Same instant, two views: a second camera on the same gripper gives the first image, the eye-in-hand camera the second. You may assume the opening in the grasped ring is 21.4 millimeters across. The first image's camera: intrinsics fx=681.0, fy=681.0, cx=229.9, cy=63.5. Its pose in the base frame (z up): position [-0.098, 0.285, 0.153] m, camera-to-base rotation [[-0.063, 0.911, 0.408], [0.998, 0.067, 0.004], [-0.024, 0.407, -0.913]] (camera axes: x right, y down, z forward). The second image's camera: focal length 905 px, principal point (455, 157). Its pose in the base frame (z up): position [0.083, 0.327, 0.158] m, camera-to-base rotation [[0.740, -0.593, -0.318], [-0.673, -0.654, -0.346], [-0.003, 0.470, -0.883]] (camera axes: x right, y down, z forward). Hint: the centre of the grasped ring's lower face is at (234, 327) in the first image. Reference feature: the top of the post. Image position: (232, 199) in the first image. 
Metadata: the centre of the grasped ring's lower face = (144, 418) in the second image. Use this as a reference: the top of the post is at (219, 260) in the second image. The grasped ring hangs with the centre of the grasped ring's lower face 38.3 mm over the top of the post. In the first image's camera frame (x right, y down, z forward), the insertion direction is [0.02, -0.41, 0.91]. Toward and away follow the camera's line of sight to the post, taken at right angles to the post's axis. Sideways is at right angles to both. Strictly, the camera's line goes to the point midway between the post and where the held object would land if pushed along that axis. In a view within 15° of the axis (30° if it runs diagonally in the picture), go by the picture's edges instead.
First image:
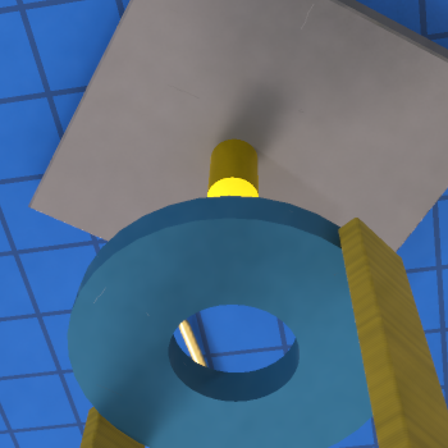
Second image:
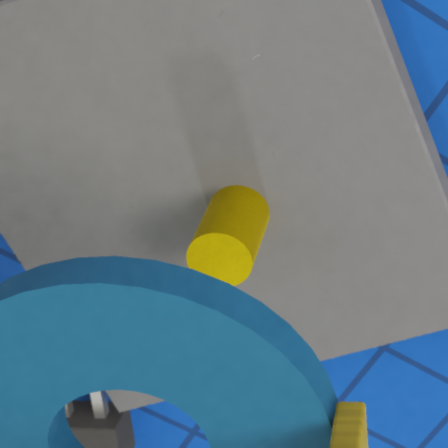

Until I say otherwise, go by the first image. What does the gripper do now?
It's lined up and straight, so push it straight on.
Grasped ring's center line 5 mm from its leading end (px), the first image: (234, 350)
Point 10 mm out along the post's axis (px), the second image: (205, 295)
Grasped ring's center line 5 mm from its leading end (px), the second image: (132, 446)
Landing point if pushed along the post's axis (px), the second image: (211, 260)
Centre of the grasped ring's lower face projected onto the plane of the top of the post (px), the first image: (237, 196)
